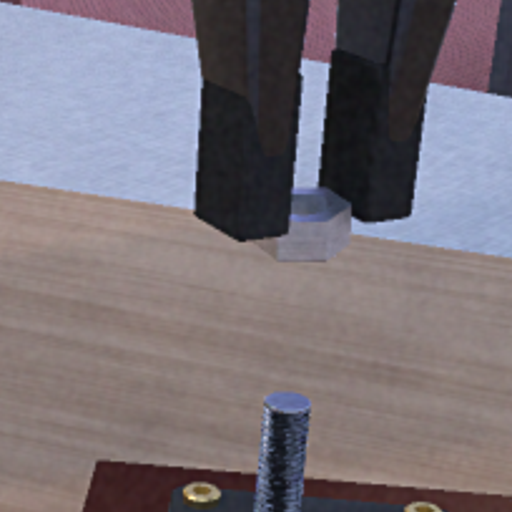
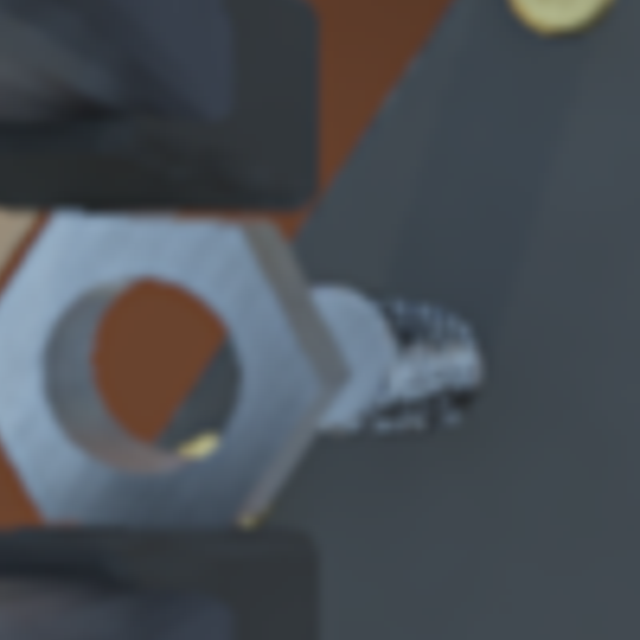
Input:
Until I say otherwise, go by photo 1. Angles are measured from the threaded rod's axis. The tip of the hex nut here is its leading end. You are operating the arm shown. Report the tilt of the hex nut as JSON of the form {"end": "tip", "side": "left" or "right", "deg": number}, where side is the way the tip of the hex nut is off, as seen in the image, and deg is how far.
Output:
{"end": "tip", "side": "right", "deg": 4}
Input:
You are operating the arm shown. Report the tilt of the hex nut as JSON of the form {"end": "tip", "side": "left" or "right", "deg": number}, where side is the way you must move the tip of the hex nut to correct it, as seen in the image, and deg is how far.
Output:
{"end": "tip", "side": "left", "deg": 4}
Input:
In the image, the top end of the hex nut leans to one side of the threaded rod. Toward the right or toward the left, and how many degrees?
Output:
Toward the left, 4°
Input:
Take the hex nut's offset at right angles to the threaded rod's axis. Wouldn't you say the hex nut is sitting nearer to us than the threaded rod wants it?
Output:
Yes
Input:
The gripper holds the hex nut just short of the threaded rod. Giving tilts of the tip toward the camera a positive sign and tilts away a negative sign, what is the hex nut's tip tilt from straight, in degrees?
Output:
-6°
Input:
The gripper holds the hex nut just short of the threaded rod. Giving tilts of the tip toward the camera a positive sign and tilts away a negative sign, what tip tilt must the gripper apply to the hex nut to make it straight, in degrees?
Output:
+6°
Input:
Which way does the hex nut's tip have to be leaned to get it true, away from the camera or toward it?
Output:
Toward
